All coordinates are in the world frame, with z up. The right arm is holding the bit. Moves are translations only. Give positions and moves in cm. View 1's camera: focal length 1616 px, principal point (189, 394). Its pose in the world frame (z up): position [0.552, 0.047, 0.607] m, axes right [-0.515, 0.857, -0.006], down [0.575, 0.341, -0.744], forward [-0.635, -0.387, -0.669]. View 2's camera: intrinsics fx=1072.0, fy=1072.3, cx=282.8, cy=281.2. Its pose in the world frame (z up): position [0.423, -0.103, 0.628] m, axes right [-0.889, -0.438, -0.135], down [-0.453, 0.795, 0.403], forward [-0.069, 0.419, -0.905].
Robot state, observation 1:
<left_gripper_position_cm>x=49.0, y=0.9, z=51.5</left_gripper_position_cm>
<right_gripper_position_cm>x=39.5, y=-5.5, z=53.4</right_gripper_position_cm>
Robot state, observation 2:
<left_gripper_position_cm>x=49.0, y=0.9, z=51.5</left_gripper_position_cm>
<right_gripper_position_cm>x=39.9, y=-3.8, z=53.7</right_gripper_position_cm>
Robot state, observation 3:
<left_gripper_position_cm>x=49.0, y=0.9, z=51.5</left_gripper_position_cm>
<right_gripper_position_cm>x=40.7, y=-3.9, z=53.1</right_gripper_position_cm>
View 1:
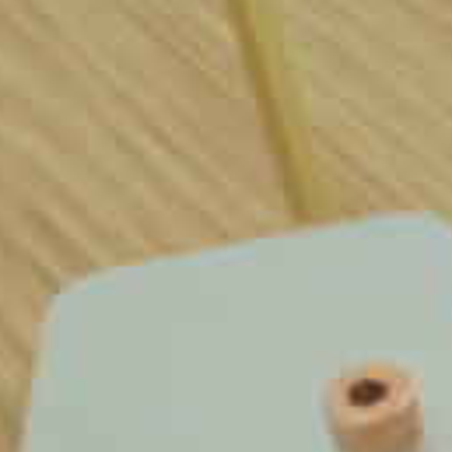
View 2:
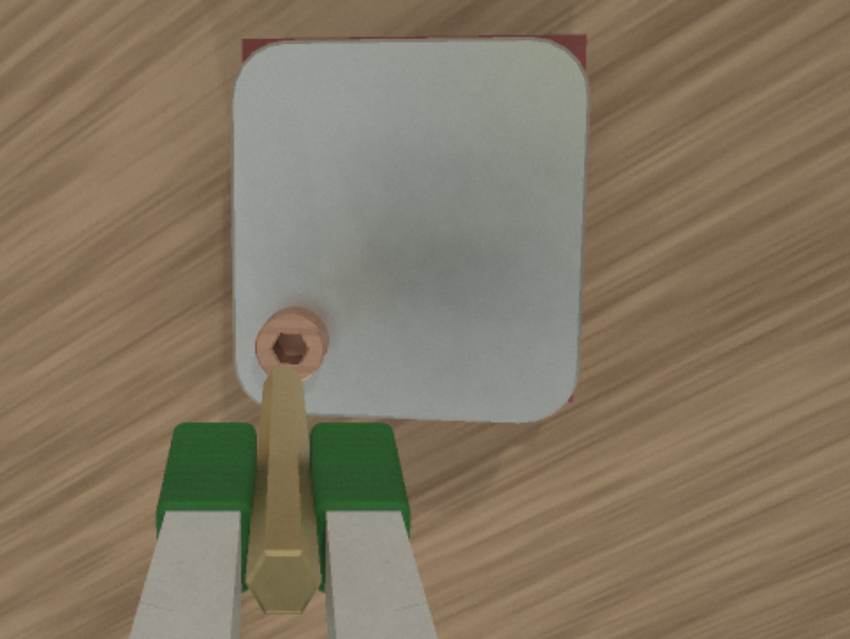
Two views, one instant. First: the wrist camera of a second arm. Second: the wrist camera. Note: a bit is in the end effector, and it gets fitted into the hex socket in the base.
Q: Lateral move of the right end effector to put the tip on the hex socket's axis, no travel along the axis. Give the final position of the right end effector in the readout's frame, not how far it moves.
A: x=40.9, y=-3.7, z=53.1
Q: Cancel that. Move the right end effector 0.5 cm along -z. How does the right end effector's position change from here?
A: x=0.0, y=0.0, z=-0.5
